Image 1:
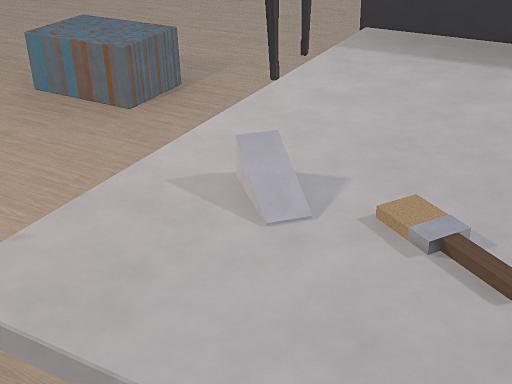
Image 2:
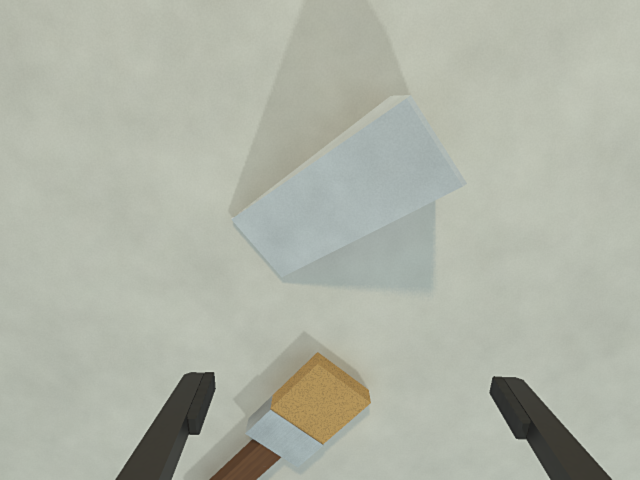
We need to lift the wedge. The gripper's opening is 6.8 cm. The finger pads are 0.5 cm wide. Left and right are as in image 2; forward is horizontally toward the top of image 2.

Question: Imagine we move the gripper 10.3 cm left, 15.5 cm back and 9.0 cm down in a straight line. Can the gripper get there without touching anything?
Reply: Yes.
